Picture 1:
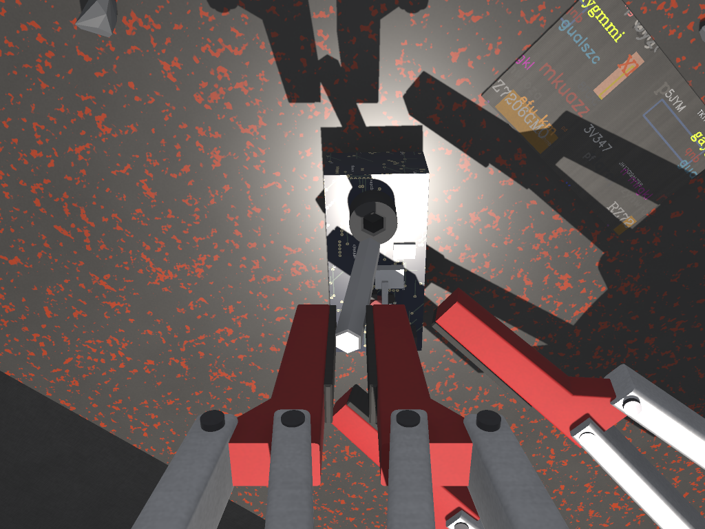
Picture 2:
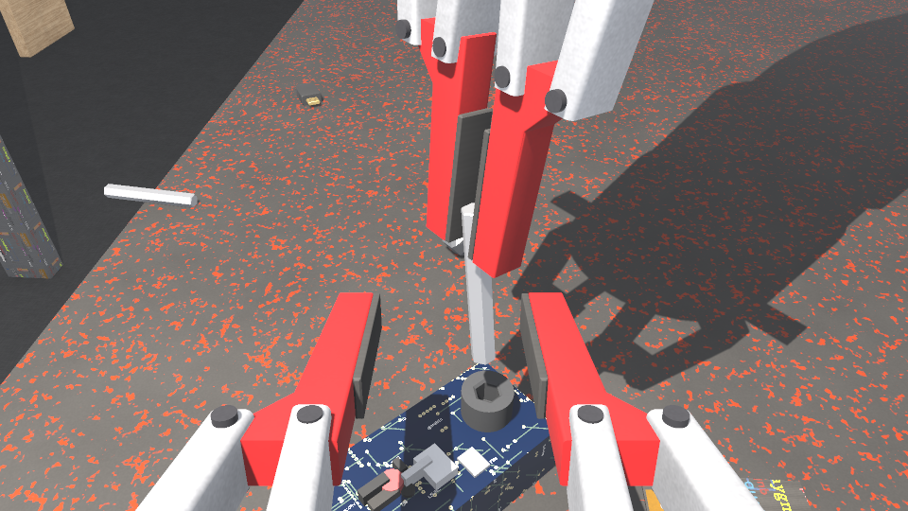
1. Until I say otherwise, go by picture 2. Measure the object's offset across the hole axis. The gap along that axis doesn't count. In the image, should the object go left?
No
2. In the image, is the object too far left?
Yes
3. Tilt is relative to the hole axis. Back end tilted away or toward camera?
away
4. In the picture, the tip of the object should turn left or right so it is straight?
left
